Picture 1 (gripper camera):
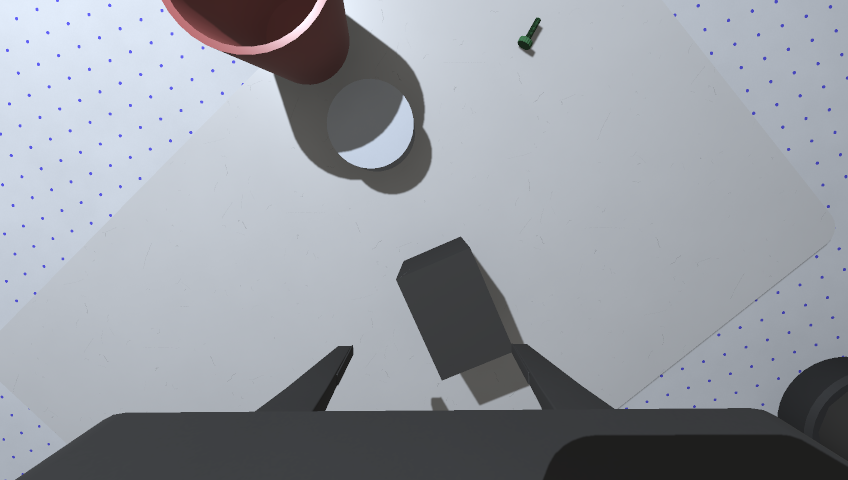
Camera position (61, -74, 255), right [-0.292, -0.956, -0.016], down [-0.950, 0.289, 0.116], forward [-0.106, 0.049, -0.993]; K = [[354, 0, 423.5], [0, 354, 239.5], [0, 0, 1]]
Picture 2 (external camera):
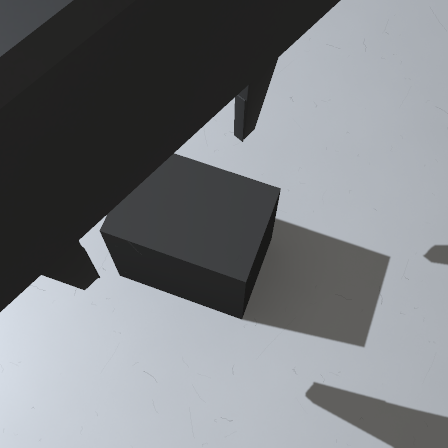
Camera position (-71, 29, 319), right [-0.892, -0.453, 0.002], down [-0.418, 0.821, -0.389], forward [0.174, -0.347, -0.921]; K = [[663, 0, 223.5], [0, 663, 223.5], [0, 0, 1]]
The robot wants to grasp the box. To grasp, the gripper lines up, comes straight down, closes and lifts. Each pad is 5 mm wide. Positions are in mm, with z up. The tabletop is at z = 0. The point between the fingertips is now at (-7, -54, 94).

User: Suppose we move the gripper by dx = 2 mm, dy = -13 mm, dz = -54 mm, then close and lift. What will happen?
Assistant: It's held firmly, and lifts cleanly.

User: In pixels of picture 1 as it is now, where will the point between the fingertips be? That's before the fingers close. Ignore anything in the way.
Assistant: (450, 303)

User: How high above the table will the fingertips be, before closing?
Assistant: 40 mm

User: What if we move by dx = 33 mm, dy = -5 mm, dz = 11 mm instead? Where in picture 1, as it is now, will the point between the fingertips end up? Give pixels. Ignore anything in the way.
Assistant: (420, 285)

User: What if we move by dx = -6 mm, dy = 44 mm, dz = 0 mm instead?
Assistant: (348, 385)

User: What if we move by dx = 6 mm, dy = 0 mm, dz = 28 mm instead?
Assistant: (427, 363)

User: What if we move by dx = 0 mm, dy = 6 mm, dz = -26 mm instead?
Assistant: (421, 331)

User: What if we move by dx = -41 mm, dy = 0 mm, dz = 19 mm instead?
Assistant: (459, 453)

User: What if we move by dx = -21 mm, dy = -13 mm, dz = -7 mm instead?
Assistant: (469, 374)

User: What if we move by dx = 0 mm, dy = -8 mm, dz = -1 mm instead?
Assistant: (448, 343)

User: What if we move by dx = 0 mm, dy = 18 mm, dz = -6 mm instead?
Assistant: (396, 353)
